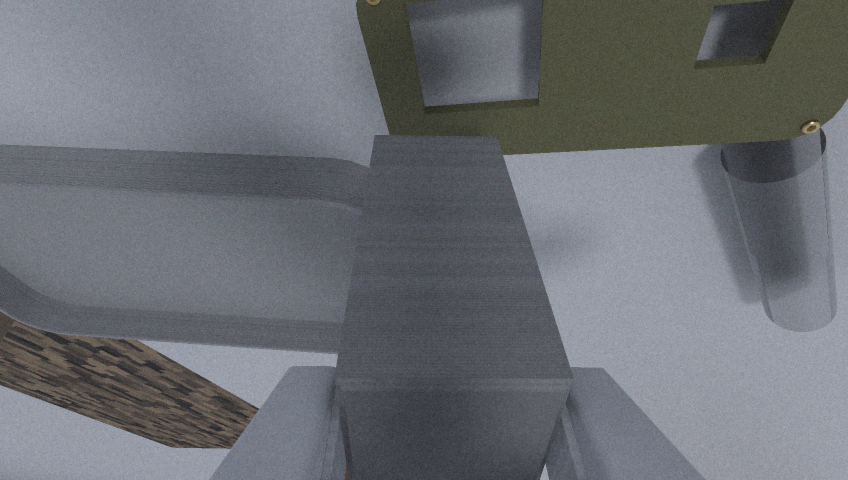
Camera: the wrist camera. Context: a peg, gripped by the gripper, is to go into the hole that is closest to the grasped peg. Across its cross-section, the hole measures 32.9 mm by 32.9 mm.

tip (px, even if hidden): [433, 186]
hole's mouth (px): [476, 59]
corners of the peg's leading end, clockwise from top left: [379, 137], [491, 139], [480, 229], [383, 228]
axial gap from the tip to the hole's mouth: 29 mm
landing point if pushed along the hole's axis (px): [441, 111]
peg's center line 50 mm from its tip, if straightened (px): [414, 377]

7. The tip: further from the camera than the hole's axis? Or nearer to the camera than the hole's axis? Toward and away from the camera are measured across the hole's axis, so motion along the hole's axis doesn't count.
further

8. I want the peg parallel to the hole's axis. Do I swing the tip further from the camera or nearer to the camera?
nearer

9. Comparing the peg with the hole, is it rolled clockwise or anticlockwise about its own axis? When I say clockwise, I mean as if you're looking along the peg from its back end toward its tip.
clockwise

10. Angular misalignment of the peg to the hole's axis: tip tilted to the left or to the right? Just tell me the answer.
left
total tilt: 18°
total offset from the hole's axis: 20 mm
